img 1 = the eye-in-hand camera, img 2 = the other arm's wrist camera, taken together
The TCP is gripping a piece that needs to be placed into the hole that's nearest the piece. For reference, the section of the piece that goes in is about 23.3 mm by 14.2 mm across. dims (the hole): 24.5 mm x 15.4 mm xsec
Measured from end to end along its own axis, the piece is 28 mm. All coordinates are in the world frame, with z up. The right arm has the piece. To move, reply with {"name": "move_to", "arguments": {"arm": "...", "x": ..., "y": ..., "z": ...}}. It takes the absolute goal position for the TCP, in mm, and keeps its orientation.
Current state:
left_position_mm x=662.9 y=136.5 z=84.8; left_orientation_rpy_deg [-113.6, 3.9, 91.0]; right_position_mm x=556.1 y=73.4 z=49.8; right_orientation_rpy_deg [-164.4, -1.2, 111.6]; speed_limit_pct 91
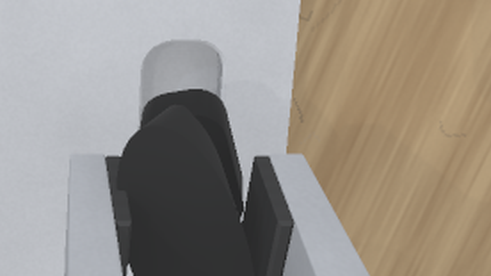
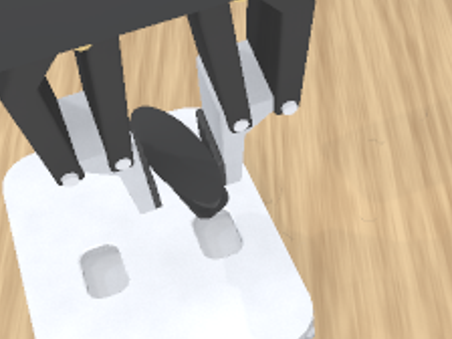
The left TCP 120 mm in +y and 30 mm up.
{"name": "move_to", "arguments": {"arm": "left", "x": 662.9, "y": 256.5, "z": 114.8}}

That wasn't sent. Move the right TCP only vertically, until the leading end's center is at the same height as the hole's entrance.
{"name": "move_to", "arguments": {"arm": "right", "x": 556.1, "y": 73.4, "z": 26.5}}
